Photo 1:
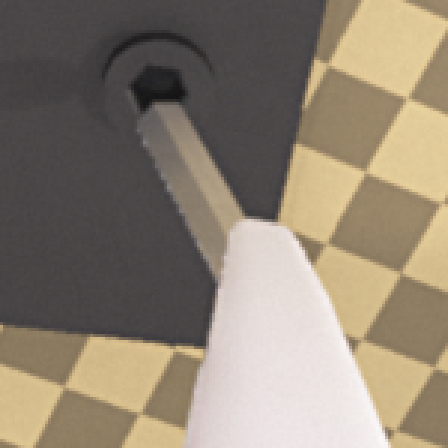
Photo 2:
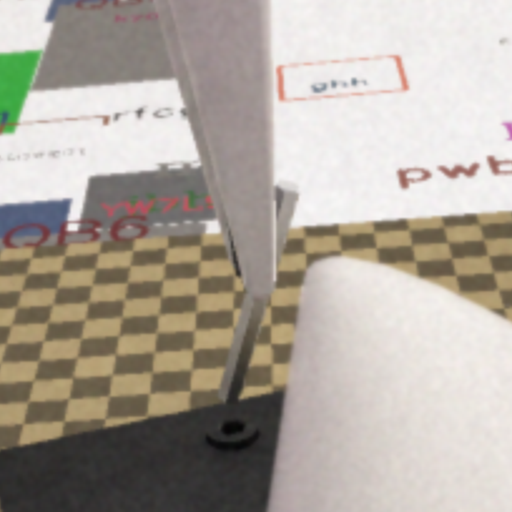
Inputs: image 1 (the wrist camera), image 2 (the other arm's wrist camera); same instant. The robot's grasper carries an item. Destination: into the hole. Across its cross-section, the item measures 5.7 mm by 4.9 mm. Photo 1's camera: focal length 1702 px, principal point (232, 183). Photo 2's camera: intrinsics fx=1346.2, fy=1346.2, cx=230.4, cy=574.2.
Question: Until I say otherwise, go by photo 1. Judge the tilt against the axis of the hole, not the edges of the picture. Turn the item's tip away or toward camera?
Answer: away
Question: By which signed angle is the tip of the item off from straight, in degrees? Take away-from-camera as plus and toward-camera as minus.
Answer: -11°
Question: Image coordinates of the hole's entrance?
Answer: (158, 93)
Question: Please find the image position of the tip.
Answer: (161, 122)
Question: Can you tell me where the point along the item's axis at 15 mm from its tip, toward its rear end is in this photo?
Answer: (207, 207)
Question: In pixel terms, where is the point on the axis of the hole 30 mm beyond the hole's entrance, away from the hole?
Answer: (168, 228)
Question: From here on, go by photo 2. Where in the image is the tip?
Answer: (228, 397)
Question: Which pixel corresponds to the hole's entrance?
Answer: (231, 426)
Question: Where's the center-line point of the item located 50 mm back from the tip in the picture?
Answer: (285, 198)
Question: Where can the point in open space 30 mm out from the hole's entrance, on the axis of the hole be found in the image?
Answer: (219, 310)
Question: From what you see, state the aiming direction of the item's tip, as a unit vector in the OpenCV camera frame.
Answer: [-0.23, 0.73, 0.64]
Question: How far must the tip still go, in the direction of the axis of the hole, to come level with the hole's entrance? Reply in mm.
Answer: 7.7 mm
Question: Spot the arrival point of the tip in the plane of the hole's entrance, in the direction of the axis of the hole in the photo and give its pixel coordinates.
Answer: (231, 426)
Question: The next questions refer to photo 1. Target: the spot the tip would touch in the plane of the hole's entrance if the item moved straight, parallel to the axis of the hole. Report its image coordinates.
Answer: (158, 91)
